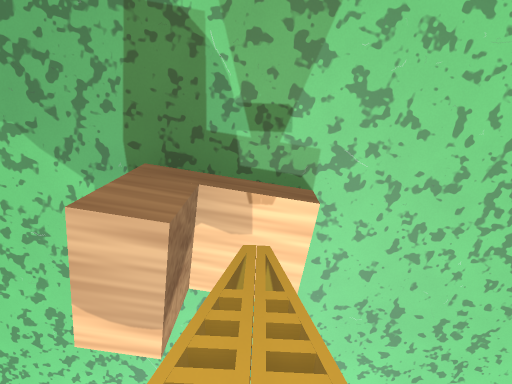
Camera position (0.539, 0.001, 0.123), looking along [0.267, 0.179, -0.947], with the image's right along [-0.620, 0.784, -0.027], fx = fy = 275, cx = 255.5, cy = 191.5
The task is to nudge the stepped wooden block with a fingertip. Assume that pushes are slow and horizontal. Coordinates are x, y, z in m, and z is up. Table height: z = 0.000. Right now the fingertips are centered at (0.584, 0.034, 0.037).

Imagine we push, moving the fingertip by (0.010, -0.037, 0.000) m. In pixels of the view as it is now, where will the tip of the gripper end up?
(154, 221)

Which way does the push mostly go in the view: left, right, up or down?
left

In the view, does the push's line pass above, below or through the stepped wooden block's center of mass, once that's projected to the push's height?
Above it

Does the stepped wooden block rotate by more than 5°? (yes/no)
yes
